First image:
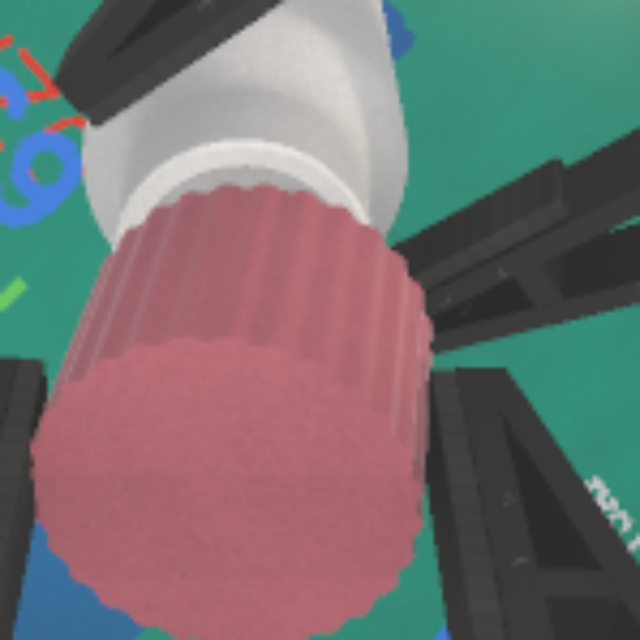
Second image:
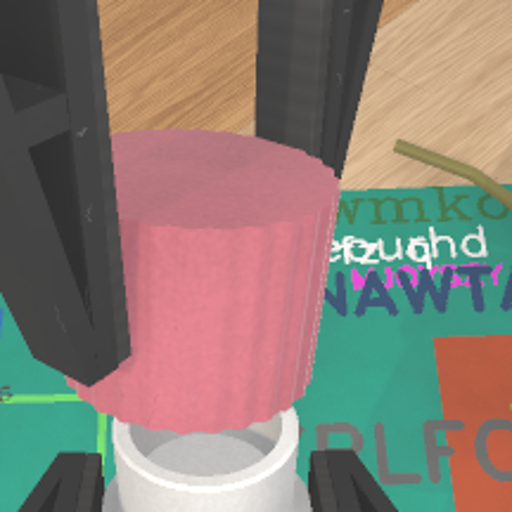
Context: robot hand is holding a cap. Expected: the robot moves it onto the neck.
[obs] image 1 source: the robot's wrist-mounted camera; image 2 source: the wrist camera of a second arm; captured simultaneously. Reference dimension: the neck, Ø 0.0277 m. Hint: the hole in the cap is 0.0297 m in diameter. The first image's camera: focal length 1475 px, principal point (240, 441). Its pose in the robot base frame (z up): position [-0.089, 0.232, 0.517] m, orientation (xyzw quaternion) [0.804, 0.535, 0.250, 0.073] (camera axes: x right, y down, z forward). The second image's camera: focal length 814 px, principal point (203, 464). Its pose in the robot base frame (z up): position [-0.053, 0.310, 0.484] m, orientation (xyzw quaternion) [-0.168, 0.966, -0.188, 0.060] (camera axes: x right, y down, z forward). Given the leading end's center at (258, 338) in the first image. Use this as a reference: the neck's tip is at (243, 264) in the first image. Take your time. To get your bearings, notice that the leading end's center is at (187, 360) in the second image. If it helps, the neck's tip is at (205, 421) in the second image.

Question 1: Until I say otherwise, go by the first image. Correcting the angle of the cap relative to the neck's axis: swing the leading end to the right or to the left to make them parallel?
left
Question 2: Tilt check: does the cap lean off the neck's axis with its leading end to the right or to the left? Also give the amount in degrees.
6.9 degrees right
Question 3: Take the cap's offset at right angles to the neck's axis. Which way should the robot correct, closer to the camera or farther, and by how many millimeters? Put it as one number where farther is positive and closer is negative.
-1.8 mm
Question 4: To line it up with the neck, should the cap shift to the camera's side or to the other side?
the camera's side
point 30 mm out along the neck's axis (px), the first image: (240, 433)
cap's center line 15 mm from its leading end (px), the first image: (239, 428)
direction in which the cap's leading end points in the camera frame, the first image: [0.13, -0.60, 0.79]
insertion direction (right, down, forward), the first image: [0.01, -0.59, 0.81]
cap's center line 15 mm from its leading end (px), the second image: (191, 258)
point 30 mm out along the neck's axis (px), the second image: (203, 238)
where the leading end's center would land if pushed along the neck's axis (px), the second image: (189, 423)
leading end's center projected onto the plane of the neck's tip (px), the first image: (258, 279)
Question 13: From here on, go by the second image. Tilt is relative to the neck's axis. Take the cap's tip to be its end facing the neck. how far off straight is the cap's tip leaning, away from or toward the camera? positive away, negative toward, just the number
-6.0°
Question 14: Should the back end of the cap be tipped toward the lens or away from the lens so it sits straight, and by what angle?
Toward the lens, 6.0°
